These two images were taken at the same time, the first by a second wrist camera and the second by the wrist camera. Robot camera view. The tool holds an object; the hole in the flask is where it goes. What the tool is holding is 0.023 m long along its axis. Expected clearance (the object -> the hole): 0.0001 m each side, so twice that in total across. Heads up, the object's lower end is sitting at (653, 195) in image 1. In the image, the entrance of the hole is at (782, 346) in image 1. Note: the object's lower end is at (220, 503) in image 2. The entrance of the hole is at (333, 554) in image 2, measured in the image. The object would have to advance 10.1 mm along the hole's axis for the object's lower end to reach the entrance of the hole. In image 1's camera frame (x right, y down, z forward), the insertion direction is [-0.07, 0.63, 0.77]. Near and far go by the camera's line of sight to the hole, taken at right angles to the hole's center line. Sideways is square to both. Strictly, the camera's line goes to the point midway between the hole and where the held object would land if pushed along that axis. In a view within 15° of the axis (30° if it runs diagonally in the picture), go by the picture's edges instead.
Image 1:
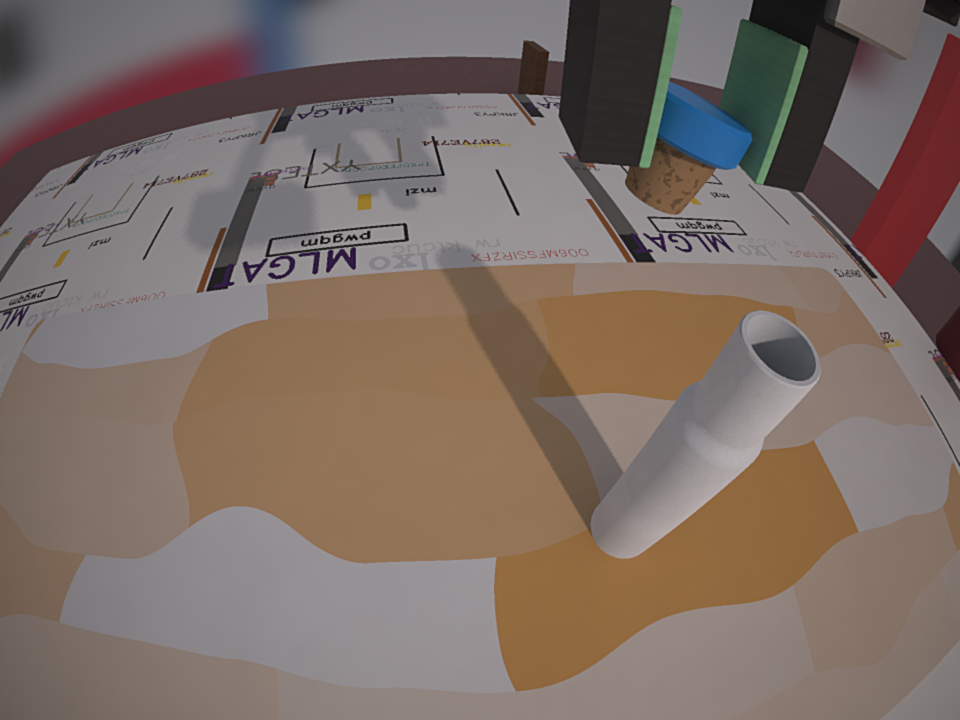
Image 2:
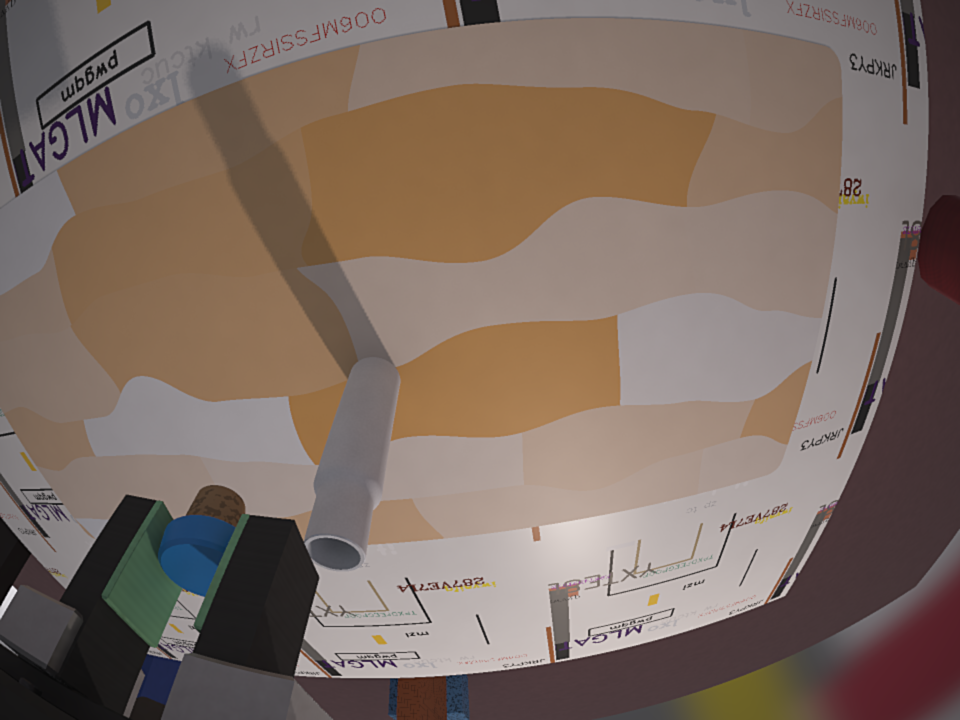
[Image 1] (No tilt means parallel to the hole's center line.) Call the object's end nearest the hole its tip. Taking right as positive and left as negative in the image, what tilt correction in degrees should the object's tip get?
8°

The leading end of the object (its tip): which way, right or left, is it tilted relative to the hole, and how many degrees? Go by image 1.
Left, 8°

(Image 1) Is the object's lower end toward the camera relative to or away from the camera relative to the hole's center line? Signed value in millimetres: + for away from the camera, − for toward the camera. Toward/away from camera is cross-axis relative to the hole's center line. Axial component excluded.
11.1
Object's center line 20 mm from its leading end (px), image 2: (207, 562)
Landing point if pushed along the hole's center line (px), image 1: (641, 232)

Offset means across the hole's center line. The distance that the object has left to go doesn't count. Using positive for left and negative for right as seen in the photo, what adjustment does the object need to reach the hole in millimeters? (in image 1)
-39.1 mm

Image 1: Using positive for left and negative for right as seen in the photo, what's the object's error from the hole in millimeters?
+39.1 mm
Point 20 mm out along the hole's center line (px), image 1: (833, 272)
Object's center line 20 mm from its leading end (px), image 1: (694, 117)

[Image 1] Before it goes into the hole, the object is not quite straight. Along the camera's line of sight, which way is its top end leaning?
Away from the camera

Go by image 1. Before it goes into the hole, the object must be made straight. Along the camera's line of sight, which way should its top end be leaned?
Toward the camera
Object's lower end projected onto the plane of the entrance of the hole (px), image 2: (233, 477)

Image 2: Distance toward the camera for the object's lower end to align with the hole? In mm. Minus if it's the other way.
-18.6

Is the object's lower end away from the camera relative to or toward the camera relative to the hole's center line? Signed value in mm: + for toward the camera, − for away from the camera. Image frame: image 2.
18.6
